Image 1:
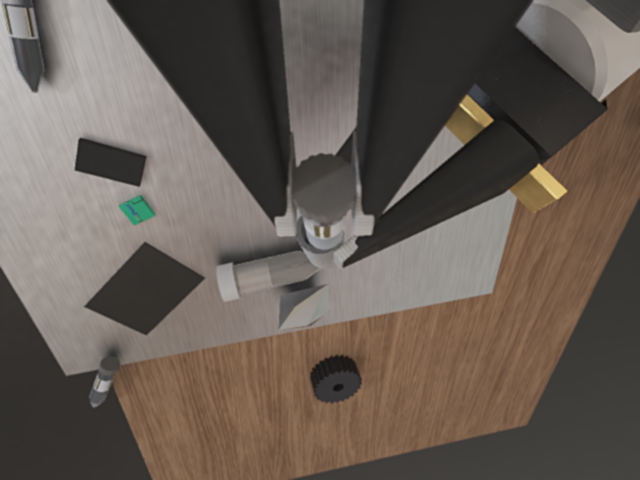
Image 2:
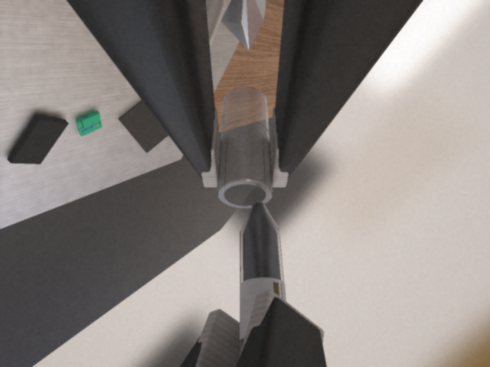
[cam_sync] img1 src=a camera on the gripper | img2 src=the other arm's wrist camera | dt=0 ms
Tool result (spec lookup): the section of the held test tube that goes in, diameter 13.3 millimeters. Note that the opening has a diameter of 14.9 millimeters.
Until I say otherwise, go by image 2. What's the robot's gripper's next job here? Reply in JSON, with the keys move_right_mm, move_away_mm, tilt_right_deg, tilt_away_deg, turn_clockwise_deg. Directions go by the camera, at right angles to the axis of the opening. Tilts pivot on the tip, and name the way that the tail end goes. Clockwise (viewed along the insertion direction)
{"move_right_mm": -4.6, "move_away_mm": -1.1, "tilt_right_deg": -1, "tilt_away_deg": 3, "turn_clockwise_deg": 0}
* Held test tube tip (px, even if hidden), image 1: (324, 239)
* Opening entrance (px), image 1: (319, 229)
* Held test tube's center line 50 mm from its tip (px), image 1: (324, 196)
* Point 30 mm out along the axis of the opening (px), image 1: (313, 209)
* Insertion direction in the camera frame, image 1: [0.07, 0.20, 0.98]
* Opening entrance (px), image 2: (245, 195)
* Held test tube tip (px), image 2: (258, 202)
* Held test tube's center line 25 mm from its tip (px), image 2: (261, 271)
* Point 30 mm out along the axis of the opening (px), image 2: (245, 281)
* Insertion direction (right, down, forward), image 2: [0.00, -0.83, 0.55]
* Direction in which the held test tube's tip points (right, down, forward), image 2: [-0.01, -0.80, 0.60]
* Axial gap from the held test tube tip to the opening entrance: 2.3 mm
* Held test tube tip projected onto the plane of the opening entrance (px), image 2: (258, 197)
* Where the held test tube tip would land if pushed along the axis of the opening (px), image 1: (325, 240)
